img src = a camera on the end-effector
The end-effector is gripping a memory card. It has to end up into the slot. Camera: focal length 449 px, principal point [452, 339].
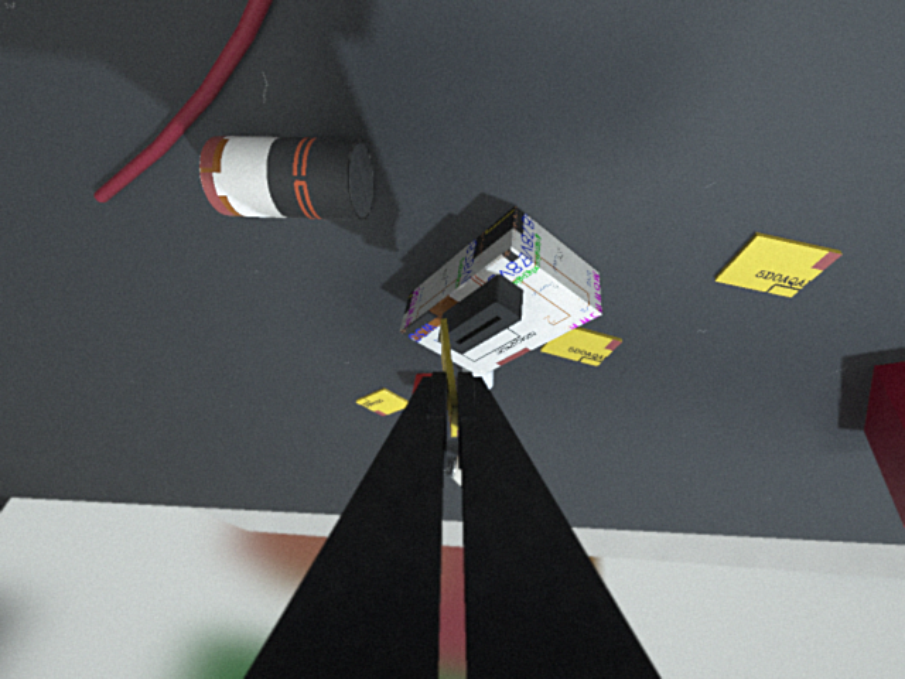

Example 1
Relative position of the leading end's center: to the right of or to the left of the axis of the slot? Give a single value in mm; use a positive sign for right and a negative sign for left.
-11.7

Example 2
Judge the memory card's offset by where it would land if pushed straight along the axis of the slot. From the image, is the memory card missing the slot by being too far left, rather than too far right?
Yes

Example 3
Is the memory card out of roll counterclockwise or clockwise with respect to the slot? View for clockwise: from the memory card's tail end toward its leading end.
Counterclockwise

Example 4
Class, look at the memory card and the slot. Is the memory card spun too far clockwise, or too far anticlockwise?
anticlockwise

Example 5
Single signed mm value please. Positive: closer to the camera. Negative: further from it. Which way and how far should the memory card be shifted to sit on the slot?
-5.3

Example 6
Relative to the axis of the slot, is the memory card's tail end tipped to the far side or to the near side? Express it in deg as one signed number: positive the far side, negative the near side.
1

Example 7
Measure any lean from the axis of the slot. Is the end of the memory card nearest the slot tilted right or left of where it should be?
left

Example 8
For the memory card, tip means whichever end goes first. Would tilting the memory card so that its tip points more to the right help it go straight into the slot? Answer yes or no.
yes
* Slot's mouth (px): [477, 330]
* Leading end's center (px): [443, 338]
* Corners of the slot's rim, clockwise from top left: [454, 341], [496, 315], [502, 318], [459, 344]
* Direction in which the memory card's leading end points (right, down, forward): [-0.12, -0.83, 0.54]
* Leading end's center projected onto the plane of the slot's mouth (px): [447, 317]
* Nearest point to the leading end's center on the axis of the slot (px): [474, 351]
